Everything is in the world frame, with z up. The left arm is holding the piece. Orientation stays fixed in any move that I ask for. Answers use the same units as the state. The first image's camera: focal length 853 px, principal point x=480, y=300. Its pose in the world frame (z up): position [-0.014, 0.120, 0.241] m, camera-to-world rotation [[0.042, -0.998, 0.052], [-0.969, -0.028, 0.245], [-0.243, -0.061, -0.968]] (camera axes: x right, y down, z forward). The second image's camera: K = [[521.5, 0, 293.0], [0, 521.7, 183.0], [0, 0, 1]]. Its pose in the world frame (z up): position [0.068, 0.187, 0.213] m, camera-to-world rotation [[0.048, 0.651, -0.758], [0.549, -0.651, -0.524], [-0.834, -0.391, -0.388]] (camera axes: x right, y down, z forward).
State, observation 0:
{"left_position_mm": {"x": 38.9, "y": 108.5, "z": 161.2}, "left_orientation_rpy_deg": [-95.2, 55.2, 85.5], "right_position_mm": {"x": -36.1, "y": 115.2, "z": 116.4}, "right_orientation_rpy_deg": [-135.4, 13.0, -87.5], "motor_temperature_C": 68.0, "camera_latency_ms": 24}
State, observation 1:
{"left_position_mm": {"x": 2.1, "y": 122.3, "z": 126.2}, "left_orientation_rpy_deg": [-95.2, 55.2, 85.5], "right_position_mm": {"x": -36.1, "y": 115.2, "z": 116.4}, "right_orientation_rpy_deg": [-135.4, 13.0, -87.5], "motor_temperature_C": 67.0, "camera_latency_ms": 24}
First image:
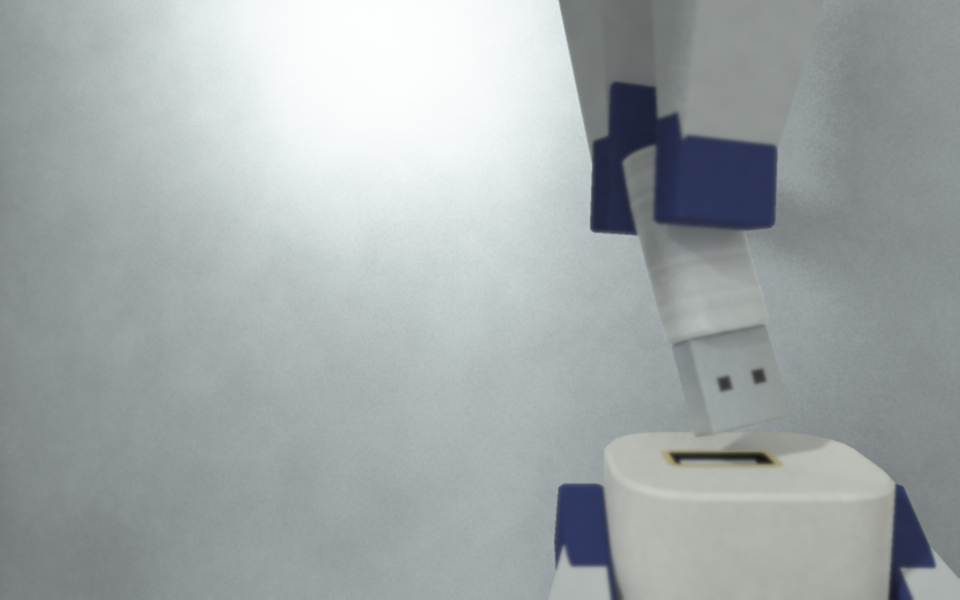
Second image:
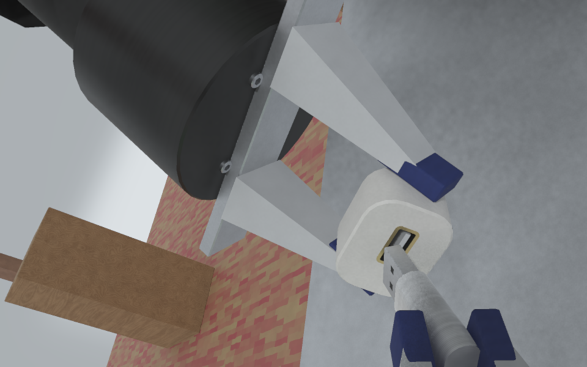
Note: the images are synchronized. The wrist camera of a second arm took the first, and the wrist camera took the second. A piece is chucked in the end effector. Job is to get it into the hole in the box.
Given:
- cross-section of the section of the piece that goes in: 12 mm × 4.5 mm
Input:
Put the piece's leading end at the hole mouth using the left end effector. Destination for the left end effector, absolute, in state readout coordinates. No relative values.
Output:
{"x": -2.2, "y": 124.9, "z": 125.0}
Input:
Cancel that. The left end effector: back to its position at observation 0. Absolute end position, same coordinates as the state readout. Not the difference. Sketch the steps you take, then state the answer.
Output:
Now at {"x": 2.1, "y": 122.3, "z": 126.2}
Move by {"x": 36.8, "y": -13.8, "z": 35.0}
x: 2.1 + 36.8 = 38.9
y: 122.3 - 13.8 = 108.5
z: 126.2 + 35.0 = 161.2
Answer: {"x": 38.9, "y": 108.5, "z": 161.2}
